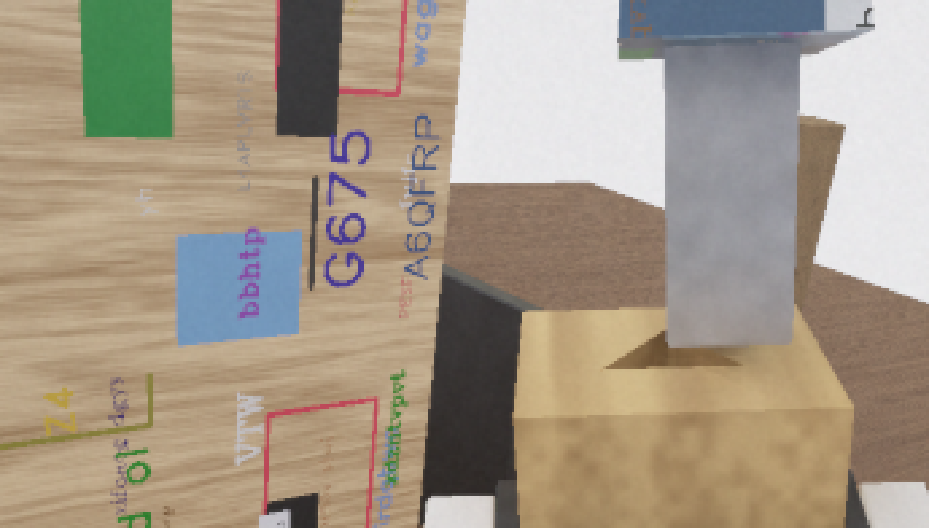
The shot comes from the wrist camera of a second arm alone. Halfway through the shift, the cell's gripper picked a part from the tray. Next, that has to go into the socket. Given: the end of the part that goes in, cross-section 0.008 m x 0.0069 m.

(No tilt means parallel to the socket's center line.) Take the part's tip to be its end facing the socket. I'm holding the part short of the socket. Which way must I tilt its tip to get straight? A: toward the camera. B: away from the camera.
B

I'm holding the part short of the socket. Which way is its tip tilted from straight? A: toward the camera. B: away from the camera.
A

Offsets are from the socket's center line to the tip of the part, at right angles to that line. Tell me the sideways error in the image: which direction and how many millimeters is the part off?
Right, 4 mm

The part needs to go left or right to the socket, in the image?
Left

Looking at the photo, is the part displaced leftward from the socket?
No
